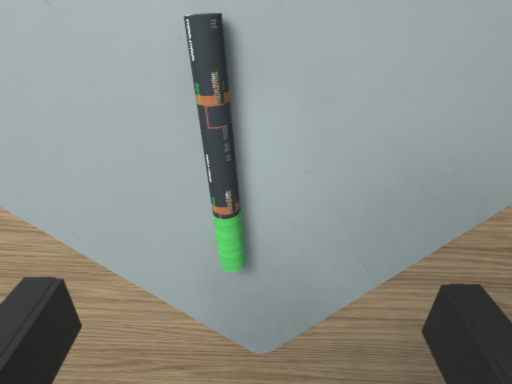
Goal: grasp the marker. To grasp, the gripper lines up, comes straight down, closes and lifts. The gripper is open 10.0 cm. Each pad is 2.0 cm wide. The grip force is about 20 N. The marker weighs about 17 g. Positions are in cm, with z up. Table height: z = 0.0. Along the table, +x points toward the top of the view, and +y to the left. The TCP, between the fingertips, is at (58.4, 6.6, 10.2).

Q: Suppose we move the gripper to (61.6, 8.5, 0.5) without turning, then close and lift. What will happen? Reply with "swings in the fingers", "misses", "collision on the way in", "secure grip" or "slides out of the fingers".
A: secure grip

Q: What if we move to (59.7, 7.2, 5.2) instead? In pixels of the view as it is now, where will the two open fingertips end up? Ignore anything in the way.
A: (110, 177) and (365, 181)

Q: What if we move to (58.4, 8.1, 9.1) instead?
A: (42, 273) and (364, 278)

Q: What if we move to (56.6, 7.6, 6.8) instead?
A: (103, 265) and (354, 269)

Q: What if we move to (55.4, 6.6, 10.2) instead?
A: (100, 365) and (404, 370)

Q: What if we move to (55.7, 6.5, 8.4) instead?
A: (120, 314) and (391, 318)

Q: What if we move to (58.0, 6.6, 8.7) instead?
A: (101, 275) and (405, 280)
